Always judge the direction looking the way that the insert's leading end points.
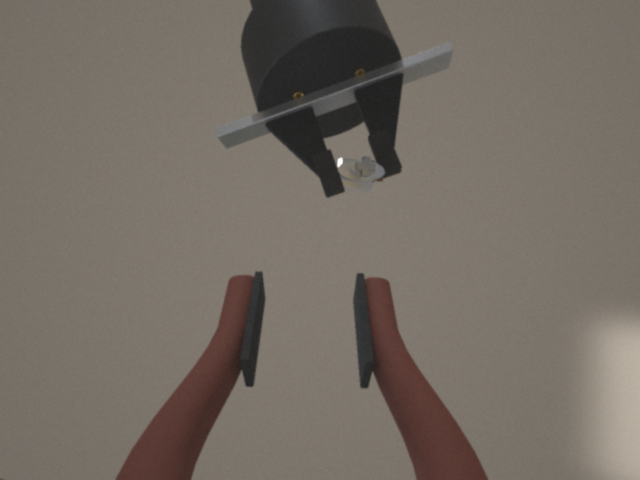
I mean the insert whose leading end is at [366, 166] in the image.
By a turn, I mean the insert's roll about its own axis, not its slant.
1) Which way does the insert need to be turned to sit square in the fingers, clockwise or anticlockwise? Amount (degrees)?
clockwise, 24°
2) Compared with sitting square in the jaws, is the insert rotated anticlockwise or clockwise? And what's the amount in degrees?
anticlockwise, 24°
